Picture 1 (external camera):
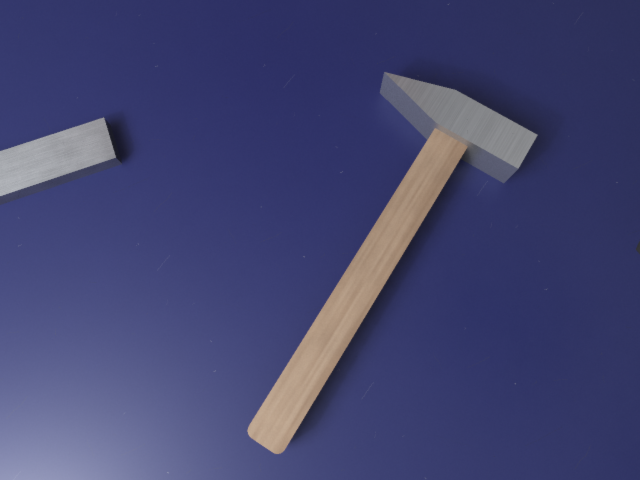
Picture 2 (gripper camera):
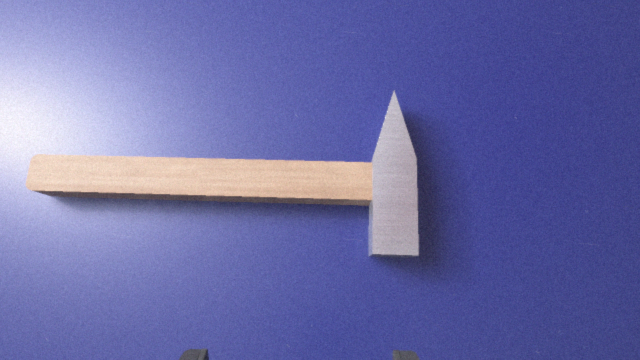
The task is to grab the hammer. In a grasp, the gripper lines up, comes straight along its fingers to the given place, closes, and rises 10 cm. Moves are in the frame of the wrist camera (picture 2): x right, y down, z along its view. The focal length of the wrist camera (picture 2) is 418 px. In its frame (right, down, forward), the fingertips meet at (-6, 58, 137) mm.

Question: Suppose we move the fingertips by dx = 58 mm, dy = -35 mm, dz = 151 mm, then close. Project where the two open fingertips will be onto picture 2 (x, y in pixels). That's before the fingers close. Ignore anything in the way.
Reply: (350, 213) and (438, 213)

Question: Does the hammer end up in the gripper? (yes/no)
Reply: yes
